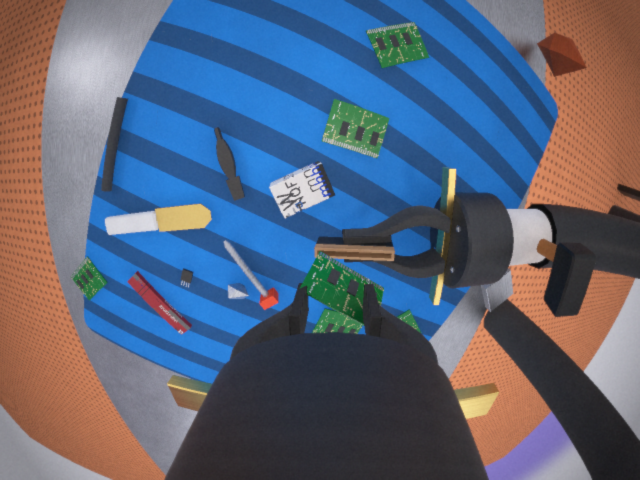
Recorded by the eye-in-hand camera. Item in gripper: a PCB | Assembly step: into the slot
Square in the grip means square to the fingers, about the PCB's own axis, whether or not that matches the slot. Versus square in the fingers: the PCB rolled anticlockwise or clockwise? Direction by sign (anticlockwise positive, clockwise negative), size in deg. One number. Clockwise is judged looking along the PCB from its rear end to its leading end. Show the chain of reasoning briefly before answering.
Across its leading end, its midline runs from (320, 251) to (382, 287)
Square in the fingers, that would run from (317, 264) to (388, 276)
So it's rolled about 27° clockwise
=> -27
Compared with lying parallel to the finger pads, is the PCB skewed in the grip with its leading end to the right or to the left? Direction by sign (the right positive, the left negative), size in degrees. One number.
14
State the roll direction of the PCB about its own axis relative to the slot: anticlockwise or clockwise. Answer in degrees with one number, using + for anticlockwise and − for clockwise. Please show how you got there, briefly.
Across its leading end, its midline runs from (320, 251) to (382, 287)
Matched to the slot, that would run from (317, 265) to (389, 275)
So it's rolled about 29° clockwise
=> -29
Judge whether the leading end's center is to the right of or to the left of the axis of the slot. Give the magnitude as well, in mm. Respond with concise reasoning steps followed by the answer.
Leading end at (352, 270), slot at (354, 254)
Gap along the axis ≈ 13.5 mm
Pushed straight in, it lands at (352, 261)
Its miss has a component of 1.0 px to the left
Scale that way ≈ 1.39 px/mm
Offset = 1.0 / 1.39 = 0.7 mm
=> Left, 0.7 mm
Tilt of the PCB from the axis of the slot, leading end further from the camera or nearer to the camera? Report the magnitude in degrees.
Nearer, 11°
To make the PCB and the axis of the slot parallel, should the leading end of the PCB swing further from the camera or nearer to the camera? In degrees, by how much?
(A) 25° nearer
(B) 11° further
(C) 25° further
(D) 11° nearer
B
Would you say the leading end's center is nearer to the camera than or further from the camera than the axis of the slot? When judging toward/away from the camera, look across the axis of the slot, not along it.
Further
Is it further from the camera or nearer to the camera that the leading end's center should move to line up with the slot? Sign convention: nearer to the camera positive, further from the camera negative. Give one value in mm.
5.7
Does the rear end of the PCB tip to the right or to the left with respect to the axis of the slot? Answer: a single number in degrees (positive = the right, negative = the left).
-9
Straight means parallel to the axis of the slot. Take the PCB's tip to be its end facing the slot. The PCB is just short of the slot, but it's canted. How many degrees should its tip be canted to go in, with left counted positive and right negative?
+9°
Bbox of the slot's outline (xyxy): [317, 250, 391, 258]
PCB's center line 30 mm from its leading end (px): (341, 301)
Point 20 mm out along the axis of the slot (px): (353, 267)
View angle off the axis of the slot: 25°
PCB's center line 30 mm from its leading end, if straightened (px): (350, 294)
